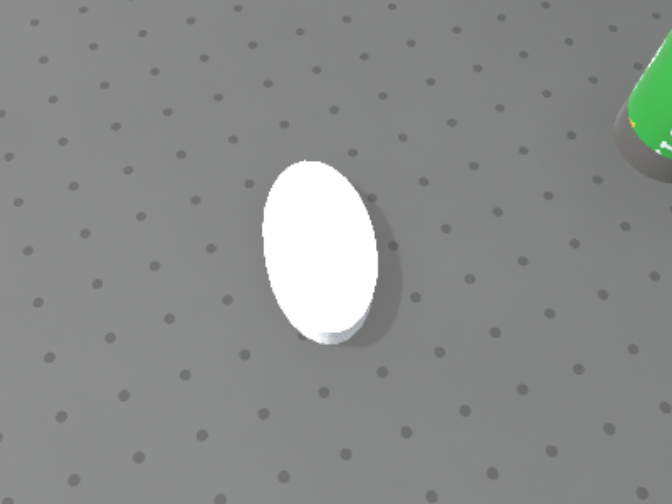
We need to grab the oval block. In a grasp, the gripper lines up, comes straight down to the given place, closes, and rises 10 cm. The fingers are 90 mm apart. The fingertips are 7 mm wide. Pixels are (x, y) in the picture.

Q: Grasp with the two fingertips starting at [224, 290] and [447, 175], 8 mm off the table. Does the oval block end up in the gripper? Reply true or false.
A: true
